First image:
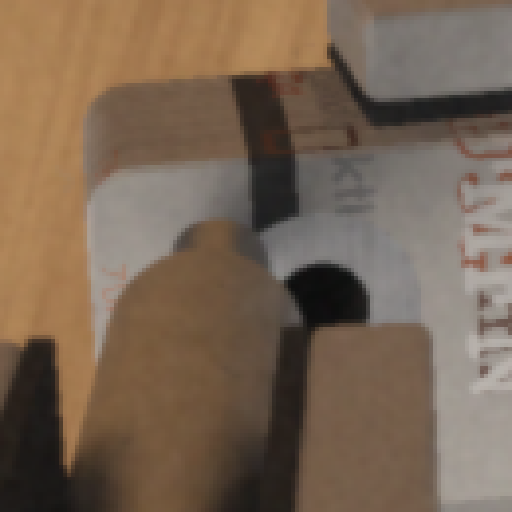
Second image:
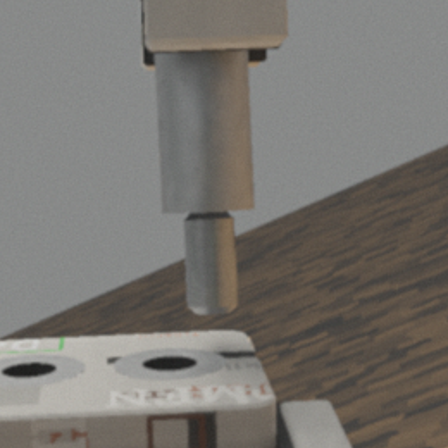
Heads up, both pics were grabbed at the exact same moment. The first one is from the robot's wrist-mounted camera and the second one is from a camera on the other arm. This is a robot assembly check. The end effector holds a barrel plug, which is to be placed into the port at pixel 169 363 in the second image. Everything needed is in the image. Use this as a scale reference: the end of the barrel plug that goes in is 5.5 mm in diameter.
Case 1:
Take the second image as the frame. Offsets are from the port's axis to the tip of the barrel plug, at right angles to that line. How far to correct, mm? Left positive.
4.8 mm
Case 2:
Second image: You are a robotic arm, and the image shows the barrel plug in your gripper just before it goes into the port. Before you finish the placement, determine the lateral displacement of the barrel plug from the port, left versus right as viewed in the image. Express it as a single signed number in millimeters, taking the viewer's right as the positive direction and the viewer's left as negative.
+4.8 mm
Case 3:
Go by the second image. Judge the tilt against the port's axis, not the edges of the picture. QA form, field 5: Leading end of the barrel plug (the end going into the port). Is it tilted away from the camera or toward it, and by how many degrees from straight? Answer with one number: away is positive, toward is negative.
-7°
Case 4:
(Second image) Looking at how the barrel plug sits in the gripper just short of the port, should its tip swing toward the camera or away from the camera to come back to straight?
Its tip should swing 7° away from the camera.
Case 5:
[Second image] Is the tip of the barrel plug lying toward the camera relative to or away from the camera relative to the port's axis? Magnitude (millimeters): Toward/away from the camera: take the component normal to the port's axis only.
Away, 6.0 mm
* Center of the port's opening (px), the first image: (320, 309)
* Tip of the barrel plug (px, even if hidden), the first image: (220, 259)
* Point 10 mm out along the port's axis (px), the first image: (339, 380)
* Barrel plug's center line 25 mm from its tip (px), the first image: (184, 465)
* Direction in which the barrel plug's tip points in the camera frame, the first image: [-0.03, -0.24, 0.97]
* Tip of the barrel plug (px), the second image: (213, 312)
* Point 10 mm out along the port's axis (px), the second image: (166, 269)
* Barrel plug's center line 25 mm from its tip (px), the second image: (202, 81)
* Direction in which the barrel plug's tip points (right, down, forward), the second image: [0.05, 1.00, 0.05]
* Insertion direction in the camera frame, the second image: [0.04, 0.98, 0.17]
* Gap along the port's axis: 3.9 mm
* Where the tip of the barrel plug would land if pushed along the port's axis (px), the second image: (214, 346)
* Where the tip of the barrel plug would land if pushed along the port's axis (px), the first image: (215, 234)
